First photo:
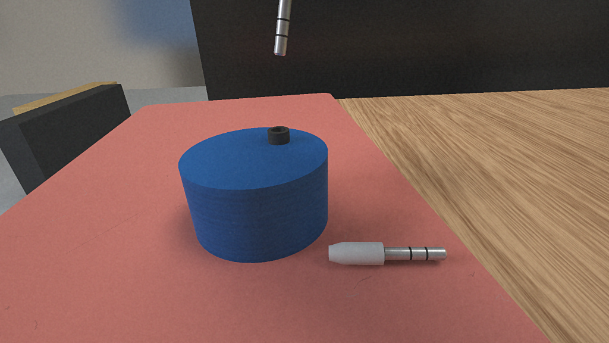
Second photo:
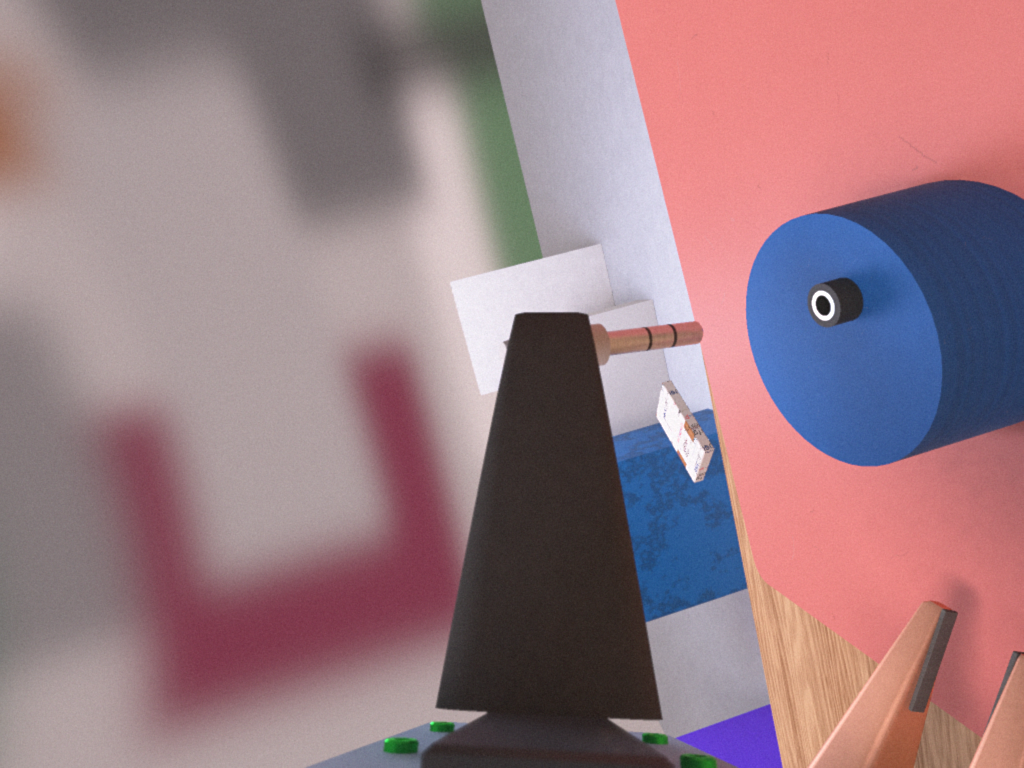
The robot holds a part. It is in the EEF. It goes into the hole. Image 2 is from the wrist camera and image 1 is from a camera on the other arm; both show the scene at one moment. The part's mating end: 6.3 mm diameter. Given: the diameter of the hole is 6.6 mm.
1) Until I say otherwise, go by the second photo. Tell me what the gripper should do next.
Swing the part's back end 7 degrees down in the image and 12 degrees away from the camera, pivoting on its leading end. Move the part 2 mm down in the image and 4 mm away from the camera. Then slide it straight in.
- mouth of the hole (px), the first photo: (278, 129)
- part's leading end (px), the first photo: (279, 55)
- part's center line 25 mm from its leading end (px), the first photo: (285, 2)
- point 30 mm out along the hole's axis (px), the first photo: (273, 77)
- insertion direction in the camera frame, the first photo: [0.04, 0.88, 0.47]
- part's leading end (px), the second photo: (698, 332)
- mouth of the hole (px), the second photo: (823, 305)
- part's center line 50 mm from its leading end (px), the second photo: (526, 353)
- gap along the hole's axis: 40 mm
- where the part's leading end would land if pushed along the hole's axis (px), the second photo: (831, 295)
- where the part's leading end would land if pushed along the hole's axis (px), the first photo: (284, 127)
